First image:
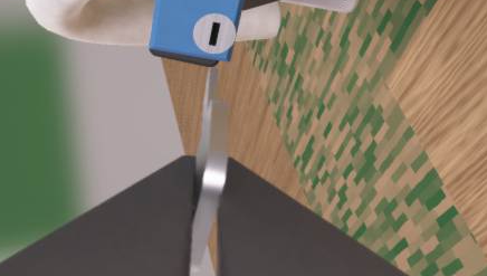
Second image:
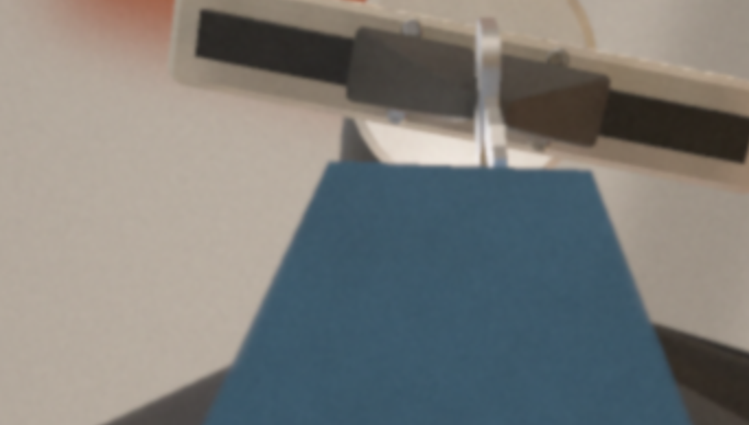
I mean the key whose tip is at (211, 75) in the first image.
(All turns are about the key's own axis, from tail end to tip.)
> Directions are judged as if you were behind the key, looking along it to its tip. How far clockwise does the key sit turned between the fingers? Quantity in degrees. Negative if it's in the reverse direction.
11

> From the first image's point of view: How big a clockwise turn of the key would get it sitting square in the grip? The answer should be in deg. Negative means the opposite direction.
-11

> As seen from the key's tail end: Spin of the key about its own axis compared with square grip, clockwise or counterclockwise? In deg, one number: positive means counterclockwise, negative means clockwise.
-11
